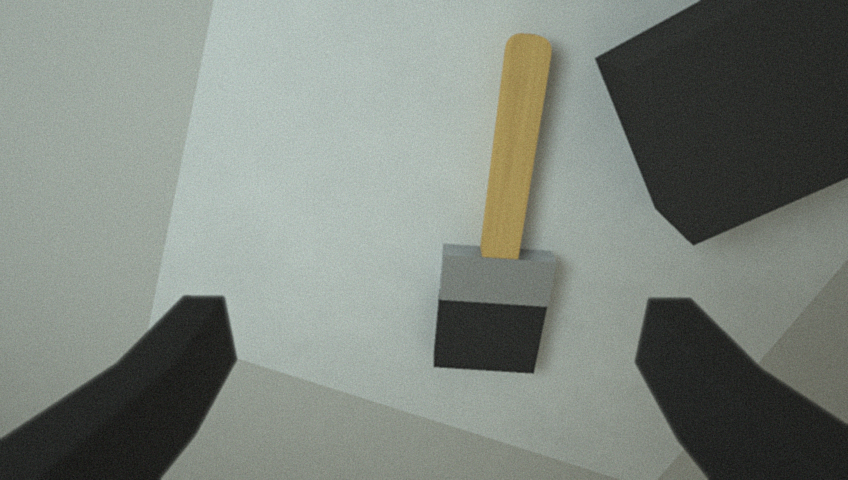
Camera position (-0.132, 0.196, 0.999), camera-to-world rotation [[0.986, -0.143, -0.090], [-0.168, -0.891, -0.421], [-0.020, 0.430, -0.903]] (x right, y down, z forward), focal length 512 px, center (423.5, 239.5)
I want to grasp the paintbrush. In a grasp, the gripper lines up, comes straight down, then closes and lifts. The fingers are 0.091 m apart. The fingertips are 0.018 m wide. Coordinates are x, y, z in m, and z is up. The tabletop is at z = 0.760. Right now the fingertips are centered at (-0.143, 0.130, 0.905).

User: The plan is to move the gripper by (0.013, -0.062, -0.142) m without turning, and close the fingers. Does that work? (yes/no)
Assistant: yes
